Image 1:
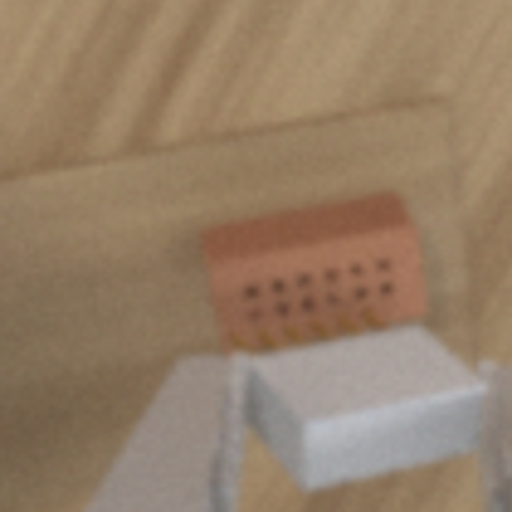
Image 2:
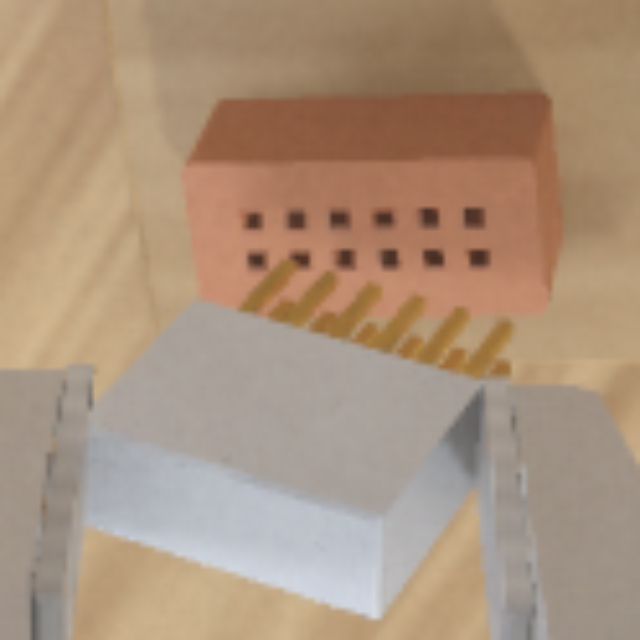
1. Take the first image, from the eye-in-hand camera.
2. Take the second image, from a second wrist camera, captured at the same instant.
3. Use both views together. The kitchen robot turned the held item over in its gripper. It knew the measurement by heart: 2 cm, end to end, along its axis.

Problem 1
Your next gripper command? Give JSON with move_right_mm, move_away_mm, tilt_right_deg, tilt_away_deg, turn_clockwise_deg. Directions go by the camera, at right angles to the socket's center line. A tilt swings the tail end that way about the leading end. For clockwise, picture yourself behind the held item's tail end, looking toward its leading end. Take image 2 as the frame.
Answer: {"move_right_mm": -3.0, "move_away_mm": 1.1, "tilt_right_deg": 14, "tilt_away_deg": -6, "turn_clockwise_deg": -9}
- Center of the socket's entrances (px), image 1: (320, 290)
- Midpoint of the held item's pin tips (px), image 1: (299, 337)
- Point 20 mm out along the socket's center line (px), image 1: (357, 397)
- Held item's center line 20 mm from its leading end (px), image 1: (398, 438)
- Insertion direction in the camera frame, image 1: [-0.21, -0.39, 0.90]
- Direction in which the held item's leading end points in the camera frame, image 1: [-0.45, -0.33, 0.83]
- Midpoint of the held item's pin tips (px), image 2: (396, 315)
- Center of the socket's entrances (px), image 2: (364, 240)
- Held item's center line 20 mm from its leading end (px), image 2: (224, 523)
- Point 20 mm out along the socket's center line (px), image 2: (294, 435)
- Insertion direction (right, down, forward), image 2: [0.17, -0.43, 0.89]
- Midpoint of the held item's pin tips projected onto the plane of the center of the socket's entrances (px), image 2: (420, 240)
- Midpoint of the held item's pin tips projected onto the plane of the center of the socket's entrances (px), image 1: (287, 296)
